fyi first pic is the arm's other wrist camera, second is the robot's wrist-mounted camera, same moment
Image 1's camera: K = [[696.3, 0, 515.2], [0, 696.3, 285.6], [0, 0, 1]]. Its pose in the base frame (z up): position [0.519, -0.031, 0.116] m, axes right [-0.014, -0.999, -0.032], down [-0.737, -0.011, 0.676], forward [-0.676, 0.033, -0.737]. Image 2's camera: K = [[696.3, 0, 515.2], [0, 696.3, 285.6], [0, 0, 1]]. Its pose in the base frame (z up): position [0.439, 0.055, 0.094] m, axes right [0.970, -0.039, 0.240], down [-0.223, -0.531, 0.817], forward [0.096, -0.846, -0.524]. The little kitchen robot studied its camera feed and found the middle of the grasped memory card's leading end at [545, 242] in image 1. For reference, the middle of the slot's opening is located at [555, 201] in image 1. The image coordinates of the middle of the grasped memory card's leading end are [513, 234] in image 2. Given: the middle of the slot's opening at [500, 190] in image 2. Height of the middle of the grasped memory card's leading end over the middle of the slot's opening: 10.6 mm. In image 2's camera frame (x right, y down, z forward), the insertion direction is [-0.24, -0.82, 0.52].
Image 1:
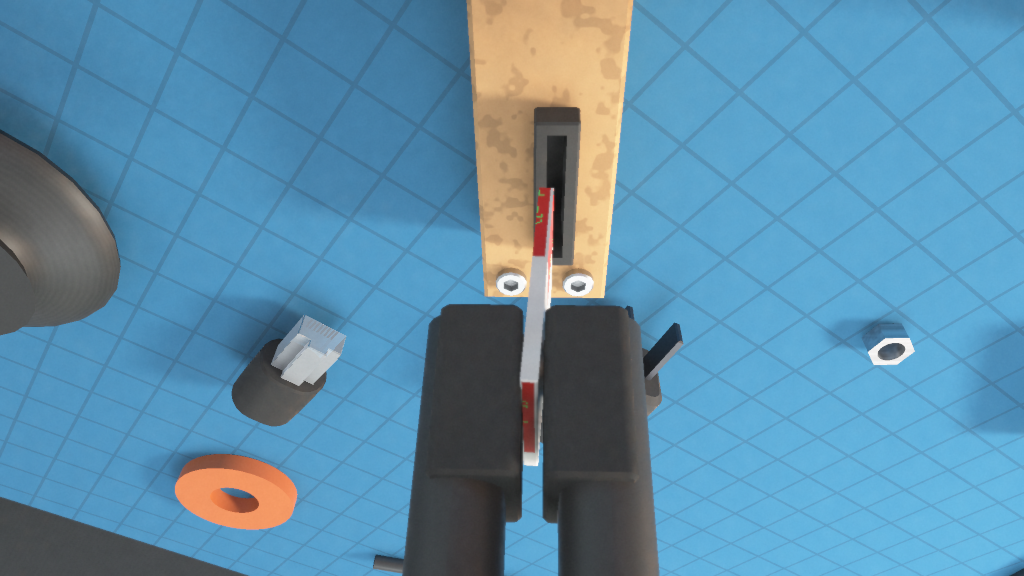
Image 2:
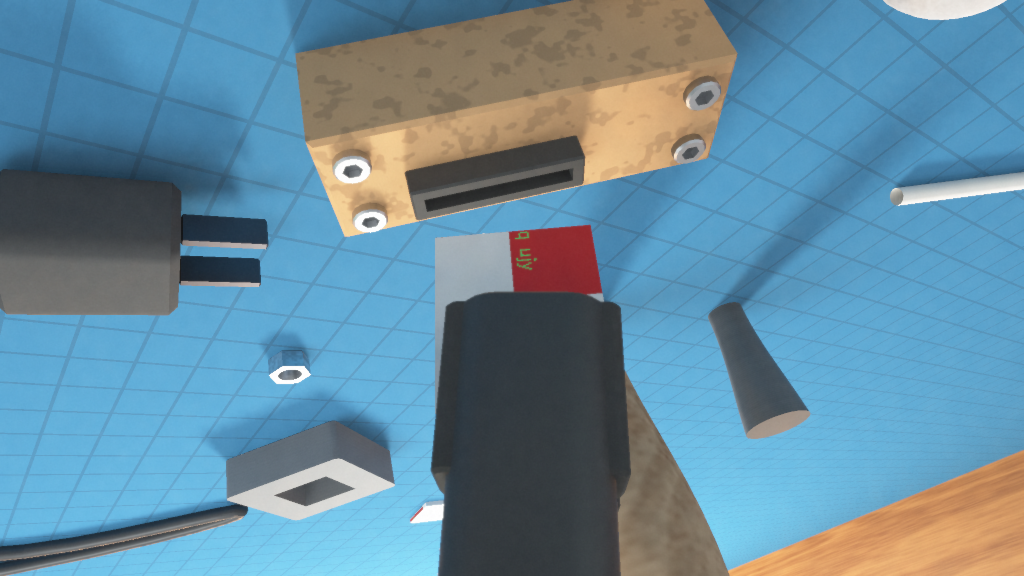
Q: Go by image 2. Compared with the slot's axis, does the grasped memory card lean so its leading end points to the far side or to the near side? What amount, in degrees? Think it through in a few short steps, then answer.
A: If it were straight, the grasped memory card would be seen about 54° from end-on
It's seen about 50° from end-on
Its tail end leans 54 - 50 = 4° to the near side, so its leading end points to the far side
Final answer: Far side, 4°
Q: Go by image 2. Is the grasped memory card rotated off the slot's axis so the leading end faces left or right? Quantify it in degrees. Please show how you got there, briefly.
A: Leading end at [513, 234]
10 mm back along its center line: [517, 286]
If it were straight, that would be at [529, 287]
The difference has a component of 10.8 px left
At about 6.8 px/mm, that's 10.8 / 6.8 = 1.6 mm
Its tail end leans asin(1.6 / 10) = 9° that way, so its leading end points right
Final answer: Right, 9°
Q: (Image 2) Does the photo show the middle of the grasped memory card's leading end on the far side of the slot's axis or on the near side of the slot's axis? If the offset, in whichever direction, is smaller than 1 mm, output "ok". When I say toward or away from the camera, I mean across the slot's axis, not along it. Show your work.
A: Image 2: leading end at [513, 234], slot at [500, 190]
Image 1: leading end at [545, 242], slot at [555, 201]
Let g be the gap along the axis, d the offset away from image 2's camera, and s the offset to the right in image 2
s ≈ -0.1 mm
In image 2 it looks 7.1 mm out along the axis: 0.77 g + 0.64 d = 7.1
In image 1 it looks -1.6 mm across the axis (right is positive): 1.0 d - 0.1 s = -1.6
Solving: g = 10.6 mm, d = -1.6 mm
Final answer: Near side
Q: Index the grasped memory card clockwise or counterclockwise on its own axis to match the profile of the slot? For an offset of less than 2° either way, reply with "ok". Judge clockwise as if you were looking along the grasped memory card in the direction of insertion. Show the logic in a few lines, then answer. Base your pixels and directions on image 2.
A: Across its leading end, its midline runs from [435, 241] to [590, 228]
Matched to the slot, that would run from [435, 241] to [590, 228]
So it's rolled about 0°
Final answer: ok
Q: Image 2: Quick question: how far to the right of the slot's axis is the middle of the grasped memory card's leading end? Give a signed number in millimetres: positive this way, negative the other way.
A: -0.1
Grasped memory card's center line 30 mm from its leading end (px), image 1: [531, 414]
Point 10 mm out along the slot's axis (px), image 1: [555, 238]
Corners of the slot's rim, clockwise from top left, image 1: [547, 135], [567, 135], [562, 258], [544, 258]
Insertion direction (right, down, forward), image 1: [0.03, -0.68, 0.74]
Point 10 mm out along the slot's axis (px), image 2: [514, 237]
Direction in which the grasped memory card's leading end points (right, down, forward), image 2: [-0.07, -0.81, 0.58]
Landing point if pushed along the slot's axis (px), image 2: [497, 184]
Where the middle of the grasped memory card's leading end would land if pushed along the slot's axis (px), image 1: [545, 202]
